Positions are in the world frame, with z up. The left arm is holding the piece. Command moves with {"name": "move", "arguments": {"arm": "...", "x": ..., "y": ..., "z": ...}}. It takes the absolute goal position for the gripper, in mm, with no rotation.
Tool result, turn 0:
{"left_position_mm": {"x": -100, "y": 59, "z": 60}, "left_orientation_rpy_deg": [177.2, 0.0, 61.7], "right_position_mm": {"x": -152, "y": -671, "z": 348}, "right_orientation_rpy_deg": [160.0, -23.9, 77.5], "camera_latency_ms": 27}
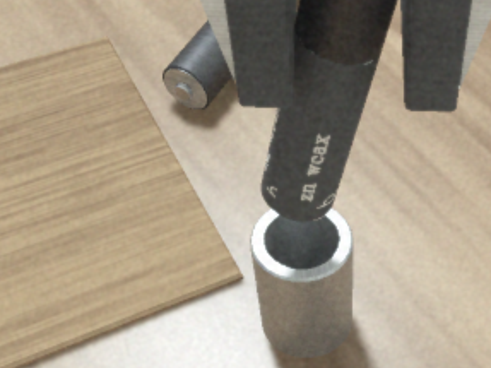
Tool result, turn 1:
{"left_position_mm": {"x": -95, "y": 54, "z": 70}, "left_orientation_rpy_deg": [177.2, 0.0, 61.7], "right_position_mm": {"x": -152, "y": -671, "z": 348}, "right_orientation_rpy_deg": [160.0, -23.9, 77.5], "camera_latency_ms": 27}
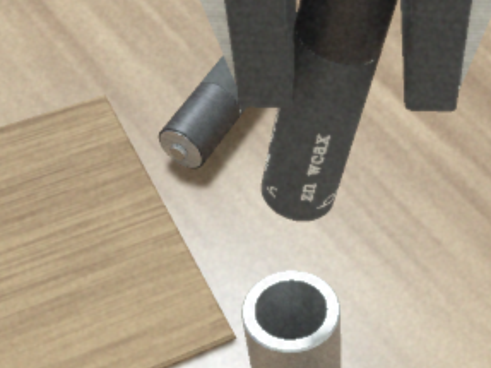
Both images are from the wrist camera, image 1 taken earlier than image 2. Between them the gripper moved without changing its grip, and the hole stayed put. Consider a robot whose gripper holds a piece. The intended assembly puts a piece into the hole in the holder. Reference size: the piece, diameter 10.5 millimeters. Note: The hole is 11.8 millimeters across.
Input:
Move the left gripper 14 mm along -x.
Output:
{"name": "move", "arguments": {"arm": "left", "x": -109, "y": 54, "z": 70}}
